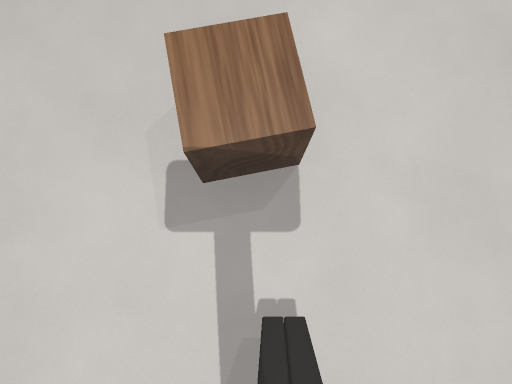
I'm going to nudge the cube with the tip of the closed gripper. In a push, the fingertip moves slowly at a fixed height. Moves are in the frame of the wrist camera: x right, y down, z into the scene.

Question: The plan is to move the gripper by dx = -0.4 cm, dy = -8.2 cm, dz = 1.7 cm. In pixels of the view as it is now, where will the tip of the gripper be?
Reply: [268, 112]

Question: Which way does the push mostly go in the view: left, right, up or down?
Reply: up

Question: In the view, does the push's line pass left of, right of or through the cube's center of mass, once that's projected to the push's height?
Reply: Right of it

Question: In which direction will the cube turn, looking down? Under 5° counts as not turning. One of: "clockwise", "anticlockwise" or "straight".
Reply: anticlockwise
